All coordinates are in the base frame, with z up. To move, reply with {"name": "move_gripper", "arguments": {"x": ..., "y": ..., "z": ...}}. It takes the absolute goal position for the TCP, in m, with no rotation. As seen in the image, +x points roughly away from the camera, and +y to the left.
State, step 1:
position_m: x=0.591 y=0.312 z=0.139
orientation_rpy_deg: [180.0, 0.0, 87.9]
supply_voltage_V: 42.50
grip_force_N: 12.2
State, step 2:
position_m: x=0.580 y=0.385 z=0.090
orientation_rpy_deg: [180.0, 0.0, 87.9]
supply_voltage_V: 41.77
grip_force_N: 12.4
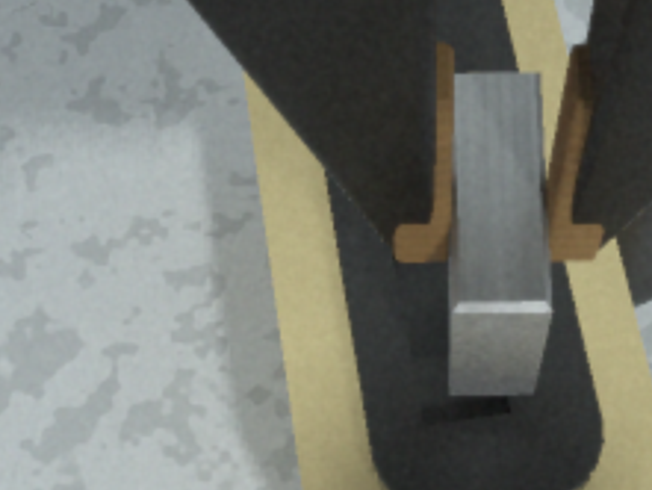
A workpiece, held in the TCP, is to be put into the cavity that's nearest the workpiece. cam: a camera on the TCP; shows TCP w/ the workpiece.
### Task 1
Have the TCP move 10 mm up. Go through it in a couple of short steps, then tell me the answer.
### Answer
Now at x=0.580 y=0.385 z=0.090
Move by x=0.000 y=0.000 z=0.010
x: 0.580 + 0.000 = 0.580
y: 0.385 + 0.000 = 0.385
z: 0.090 + 0.010 = 0.100
So: {"name": "move_gripper", "arguments": {"x": 0.580, "y": 0.385, "z": 0.100}}

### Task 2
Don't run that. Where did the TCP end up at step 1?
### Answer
x=0.591 y=0.312 z=0.139

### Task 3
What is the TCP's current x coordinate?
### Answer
0.580

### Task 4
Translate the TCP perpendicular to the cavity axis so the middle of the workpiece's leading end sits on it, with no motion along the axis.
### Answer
{"name": "move_gripper", "arguments": {"x": 0.581, "y": 0.390, "z": 0.090}}
